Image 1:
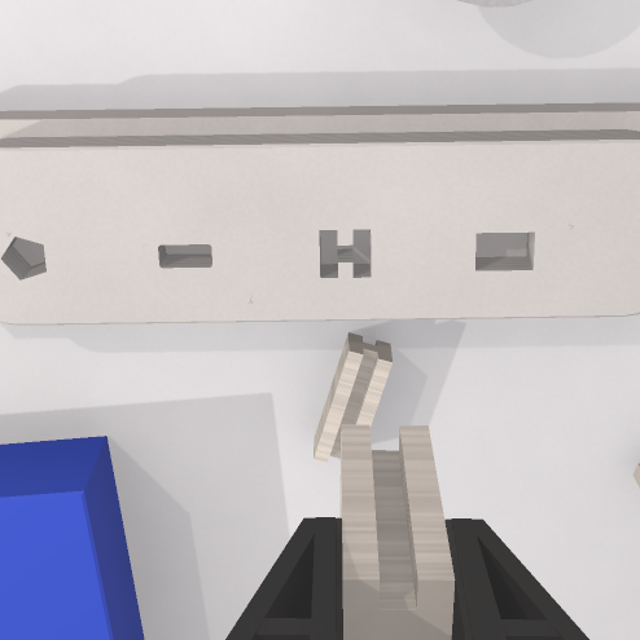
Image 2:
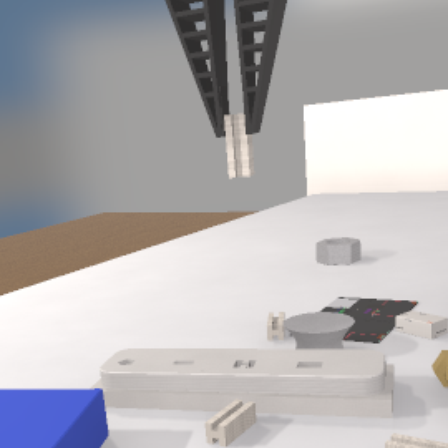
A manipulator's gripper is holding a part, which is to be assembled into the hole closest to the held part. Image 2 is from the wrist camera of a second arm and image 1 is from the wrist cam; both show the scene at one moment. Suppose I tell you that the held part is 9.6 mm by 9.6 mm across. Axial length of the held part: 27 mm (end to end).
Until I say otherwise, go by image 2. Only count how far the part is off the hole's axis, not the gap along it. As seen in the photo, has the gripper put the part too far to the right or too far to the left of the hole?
It has put it too far to the right.
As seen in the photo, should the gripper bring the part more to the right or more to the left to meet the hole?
It should bring it more to the left.
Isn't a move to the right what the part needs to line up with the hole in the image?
No
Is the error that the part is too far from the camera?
Yes
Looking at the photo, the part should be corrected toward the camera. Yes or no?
Yes
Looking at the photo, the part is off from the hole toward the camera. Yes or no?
No
